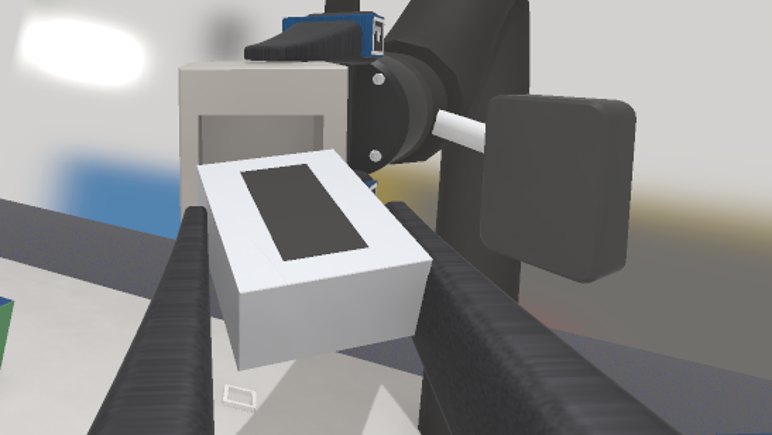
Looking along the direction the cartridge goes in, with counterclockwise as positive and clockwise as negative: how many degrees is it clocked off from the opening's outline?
2°
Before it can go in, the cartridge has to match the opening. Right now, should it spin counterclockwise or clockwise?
clockwise
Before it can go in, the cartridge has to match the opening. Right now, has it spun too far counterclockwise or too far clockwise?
counterclockwise
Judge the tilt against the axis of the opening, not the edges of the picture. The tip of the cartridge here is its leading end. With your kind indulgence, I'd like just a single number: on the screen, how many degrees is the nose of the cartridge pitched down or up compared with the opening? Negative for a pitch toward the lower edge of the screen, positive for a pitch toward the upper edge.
+16°
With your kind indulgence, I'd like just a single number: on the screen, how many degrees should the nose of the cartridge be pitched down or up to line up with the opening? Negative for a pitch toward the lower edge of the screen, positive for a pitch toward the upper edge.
-16°
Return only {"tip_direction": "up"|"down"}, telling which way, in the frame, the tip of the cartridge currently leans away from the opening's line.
{"tip_direction": "up"}
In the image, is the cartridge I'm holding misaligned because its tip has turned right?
No
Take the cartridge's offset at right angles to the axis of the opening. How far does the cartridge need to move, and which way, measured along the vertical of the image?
6.3 mm toward the top
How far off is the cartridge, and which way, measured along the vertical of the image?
6.3 mm toward the bottom
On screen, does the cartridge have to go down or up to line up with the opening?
Up
